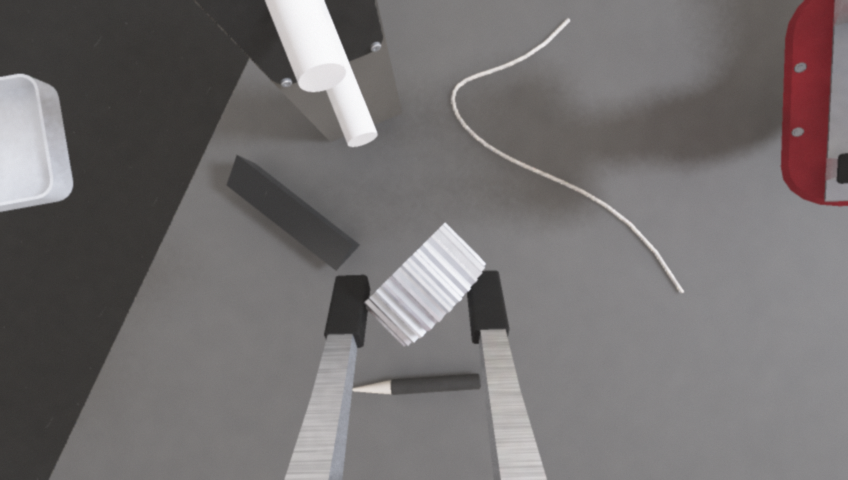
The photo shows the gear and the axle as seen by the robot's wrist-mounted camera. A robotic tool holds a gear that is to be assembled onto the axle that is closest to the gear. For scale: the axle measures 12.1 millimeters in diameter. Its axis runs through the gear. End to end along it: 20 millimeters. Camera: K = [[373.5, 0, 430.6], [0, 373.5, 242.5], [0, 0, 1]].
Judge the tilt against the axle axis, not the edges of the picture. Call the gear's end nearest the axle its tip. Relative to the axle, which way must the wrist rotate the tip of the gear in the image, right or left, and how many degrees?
Right, 23 degrees
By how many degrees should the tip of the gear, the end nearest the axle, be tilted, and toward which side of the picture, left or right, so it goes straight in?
23° to the right
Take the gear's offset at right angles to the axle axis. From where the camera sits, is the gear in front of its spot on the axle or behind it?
in front
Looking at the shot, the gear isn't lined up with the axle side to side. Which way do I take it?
Right
